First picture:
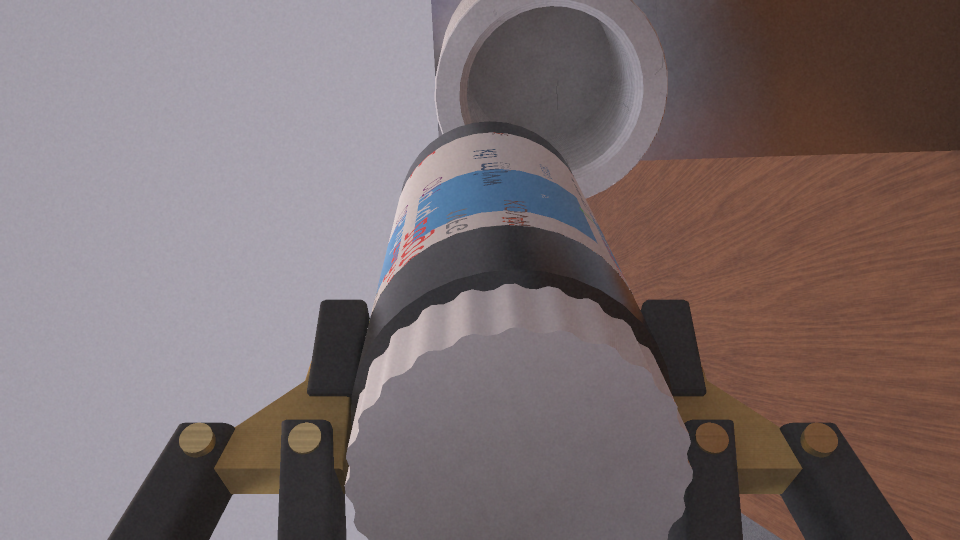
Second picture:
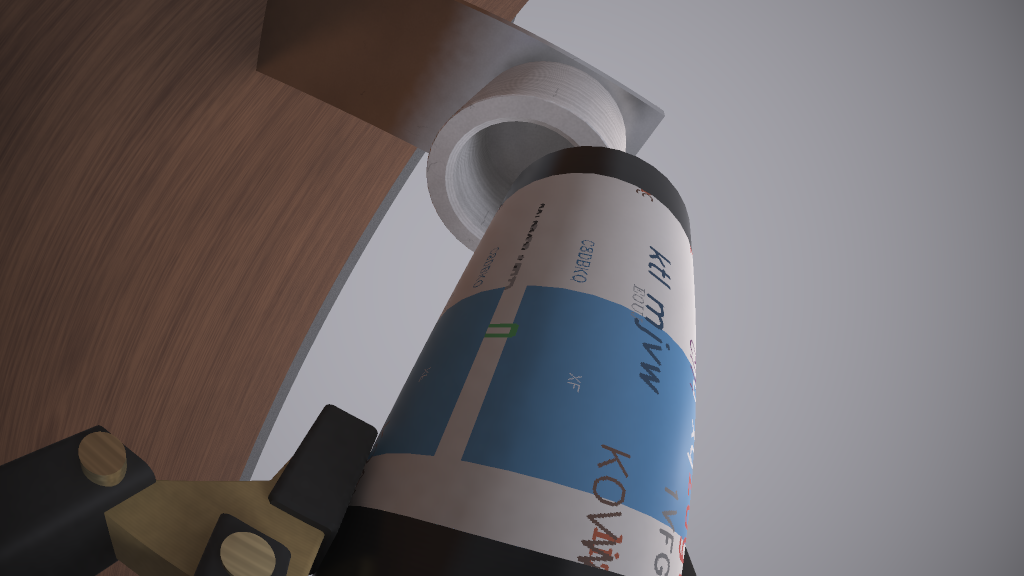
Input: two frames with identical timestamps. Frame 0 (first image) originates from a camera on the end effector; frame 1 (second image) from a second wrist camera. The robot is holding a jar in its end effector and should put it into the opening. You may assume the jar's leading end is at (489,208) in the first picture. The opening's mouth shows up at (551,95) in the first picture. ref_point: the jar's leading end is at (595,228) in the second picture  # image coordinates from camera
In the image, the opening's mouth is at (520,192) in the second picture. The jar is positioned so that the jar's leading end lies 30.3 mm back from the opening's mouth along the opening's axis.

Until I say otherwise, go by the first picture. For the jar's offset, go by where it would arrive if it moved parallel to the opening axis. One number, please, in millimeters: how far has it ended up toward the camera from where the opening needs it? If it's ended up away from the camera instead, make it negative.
-17.0 mm
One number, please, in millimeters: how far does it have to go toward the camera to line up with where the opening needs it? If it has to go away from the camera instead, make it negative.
+17.0 mm
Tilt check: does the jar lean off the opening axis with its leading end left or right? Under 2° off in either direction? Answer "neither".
neither
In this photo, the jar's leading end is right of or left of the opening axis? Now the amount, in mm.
left, 21.5 mm
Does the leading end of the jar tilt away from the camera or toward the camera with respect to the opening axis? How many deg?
away, 2°
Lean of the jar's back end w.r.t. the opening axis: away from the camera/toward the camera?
toward
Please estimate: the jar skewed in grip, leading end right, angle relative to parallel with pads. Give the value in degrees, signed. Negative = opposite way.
-1
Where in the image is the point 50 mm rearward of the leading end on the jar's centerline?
(498,290)
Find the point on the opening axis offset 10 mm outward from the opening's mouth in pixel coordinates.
(554,104)
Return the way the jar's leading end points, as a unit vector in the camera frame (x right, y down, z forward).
[-0.03, -0.38, 0.92]
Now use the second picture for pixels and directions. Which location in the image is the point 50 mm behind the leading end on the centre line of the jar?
(550,414)
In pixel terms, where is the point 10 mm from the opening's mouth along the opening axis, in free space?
(512,208)
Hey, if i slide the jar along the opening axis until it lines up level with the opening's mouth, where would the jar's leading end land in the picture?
(604,172)
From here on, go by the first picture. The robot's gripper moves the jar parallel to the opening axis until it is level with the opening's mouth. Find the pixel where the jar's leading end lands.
(487,170)
